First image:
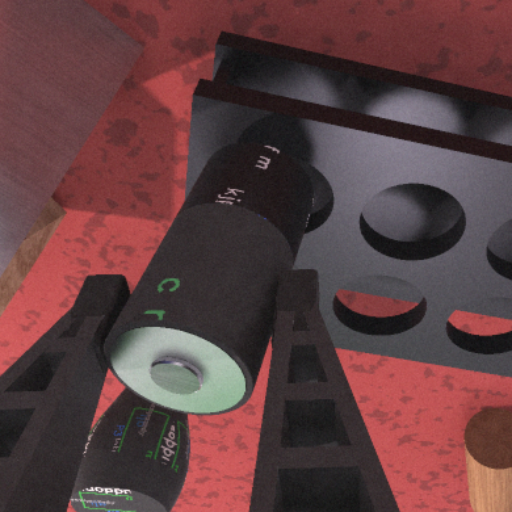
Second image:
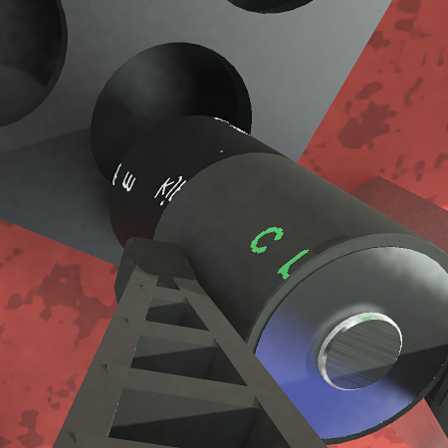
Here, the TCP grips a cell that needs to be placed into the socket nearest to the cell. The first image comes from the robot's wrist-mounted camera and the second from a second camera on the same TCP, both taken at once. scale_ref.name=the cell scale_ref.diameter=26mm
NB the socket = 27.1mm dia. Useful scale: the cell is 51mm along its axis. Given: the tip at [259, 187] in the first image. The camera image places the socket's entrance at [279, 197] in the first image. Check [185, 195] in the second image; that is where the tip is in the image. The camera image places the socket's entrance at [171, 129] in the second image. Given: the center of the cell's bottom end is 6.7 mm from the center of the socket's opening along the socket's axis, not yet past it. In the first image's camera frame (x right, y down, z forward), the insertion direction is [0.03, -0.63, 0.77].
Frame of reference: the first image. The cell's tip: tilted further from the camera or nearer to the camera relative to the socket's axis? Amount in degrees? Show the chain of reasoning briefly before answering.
Tip at [259, 187]
50 mm back along its center line: [177, 372]
If it were straight, that would be at [210, 380]
The difference has a component of 0.7 px nearer to the camera
At about 3.28 px/mm, that's 0.7 / 3.28 = 0.2 mm
Its back end leans asin(0.2 / 50) = 0° that way
=> 0 degrees
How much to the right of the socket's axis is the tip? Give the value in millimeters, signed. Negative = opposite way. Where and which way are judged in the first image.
-5.2
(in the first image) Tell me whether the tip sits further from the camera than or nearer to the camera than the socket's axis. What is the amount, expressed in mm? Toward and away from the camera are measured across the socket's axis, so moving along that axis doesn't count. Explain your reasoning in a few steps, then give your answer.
The first image: tip at [259, 187], socket at [279, 197]
The second image: tip at [185, 195], socket at [171, 129]
Let g be the gap along the axis, d the offset away from the first image's camera, and s the offset to the right in the first image
s ≈ -5.2 mm
In the first image it looks -1.3 mm out along the axis: 0.68 g + 0.74 d + 0.02 s = -1.3
In the second image it looks 6.8 mm across the axis (down is positive): -0.98 d + 0.18 s = 6.8
Solving: g = 6.8 mm, d = -7.9 mm
=> nearer, 7.9 mm
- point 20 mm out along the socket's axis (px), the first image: [266, 257]
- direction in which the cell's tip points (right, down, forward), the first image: [0.14, -0.60, 0.79]
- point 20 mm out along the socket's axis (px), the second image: [208, 157]
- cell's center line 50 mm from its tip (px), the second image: [356, 349]
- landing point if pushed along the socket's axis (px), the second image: [174, 184]
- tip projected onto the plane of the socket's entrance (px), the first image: [263, 169]
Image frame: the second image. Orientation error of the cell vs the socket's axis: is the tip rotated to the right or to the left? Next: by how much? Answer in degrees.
left, 6 degrees
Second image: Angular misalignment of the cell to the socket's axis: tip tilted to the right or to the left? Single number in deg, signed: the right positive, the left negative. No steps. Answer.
-6
